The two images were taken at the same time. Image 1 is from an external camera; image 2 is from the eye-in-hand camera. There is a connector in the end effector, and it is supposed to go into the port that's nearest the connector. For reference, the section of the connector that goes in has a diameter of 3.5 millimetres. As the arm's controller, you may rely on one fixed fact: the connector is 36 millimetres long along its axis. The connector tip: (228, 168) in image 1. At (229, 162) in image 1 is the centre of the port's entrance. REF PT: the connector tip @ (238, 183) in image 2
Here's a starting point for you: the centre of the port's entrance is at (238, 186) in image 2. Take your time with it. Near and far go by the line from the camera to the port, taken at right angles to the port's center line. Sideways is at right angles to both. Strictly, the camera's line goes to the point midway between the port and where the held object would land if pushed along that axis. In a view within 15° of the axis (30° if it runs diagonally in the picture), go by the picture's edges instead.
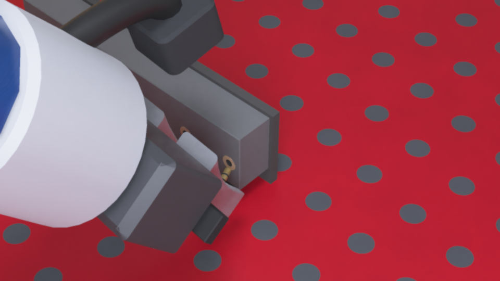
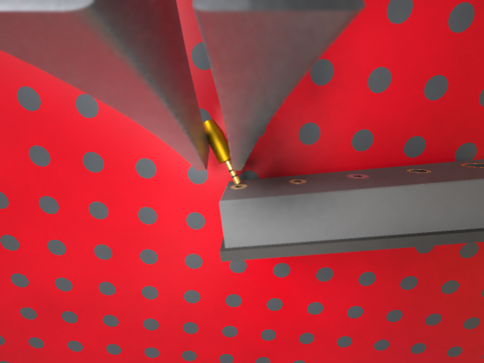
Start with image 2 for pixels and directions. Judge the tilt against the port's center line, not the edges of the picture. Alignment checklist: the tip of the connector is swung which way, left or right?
right

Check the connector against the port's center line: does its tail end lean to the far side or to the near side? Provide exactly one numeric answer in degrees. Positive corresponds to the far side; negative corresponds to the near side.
8

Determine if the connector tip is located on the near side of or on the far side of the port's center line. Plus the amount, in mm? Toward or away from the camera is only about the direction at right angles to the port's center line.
Far side, 3.7 mm
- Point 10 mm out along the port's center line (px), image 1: (215, 173)
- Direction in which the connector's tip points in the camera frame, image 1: [0.38, -0.72, 0.58]
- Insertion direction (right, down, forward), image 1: [0.68, -0.51, 0.53]
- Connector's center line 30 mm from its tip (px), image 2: (213, 132)
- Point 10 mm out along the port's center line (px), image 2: (236, 167)
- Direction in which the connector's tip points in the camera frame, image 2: [0.43, 0.90, 0.11]
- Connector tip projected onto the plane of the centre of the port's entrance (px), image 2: (238, 184)
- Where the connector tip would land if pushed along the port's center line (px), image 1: (229, 168)
